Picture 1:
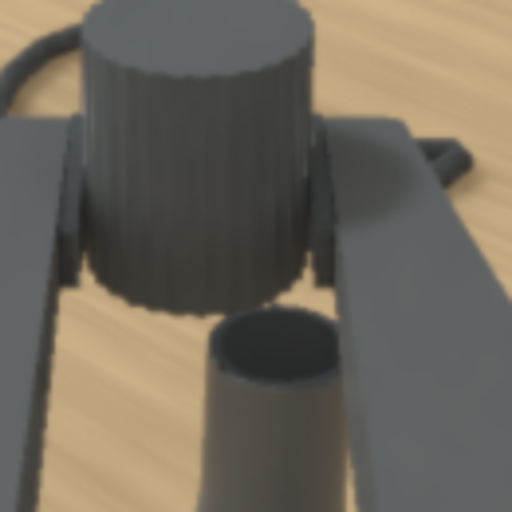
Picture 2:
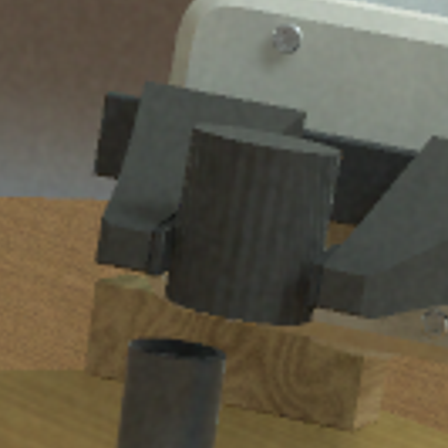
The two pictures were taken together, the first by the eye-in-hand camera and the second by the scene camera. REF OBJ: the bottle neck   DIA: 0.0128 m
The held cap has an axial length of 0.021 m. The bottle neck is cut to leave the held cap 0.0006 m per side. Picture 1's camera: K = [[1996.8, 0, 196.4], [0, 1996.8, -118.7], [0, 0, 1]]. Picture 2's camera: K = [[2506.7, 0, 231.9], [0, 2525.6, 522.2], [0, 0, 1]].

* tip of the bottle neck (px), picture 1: [282, 344]
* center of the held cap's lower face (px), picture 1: [197, 254]
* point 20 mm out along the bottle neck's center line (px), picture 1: [295, 133]
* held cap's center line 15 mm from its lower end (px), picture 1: [197, 95]
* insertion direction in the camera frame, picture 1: [-0.04, 0.93, 0.36]
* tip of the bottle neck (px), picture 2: [178, 348]
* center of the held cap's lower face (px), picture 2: [237, 308]
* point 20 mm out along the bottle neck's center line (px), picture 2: [198, 192]
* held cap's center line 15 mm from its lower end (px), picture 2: [258, 190]
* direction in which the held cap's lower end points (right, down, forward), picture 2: [-0.17, 0.96, 0.24]
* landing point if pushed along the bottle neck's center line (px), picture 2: [230, 360]
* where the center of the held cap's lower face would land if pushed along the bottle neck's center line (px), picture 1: [194, 323]
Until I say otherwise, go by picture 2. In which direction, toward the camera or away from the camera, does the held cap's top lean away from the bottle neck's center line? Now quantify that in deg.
0°
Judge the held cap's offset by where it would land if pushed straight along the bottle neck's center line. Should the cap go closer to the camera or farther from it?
Farther
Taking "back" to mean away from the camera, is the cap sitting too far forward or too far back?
too far forward
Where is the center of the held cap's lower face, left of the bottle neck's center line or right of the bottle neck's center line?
right
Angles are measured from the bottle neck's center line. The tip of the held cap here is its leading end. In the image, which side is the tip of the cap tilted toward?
Left
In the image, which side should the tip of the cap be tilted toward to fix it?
Right
